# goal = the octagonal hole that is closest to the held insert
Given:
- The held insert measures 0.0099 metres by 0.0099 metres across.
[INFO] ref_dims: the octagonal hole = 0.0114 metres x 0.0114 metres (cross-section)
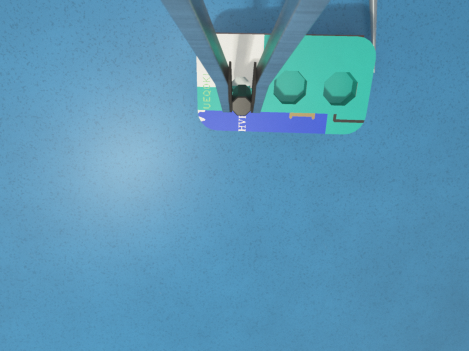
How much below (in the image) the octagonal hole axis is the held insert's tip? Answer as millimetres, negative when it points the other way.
2.3
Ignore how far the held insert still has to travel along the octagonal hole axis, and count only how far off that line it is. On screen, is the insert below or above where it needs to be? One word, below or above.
below
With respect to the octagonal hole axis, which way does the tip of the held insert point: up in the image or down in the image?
Up
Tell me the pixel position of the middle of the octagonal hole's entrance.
(240, 86)
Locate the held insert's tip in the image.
(241, 93)
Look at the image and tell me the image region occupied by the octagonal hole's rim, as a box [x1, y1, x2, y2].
[231, 76, 250, 96]
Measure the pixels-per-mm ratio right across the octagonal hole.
1.7
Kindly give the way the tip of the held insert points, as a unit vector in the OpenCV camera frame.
[0.02, -0.48, 0.88]
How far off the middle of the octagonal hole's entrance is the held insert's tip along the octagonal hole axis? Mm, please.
Can't tell exactly when looking along the axis: about 1 to 22 mm. A side view would settle it.
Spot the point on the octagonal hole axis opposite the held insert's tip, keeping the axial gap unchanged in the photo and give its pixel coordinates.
(239, 88)
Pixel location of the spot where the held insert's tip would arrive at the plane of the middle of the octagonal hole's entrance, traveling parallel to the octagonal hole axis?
(242, 90)
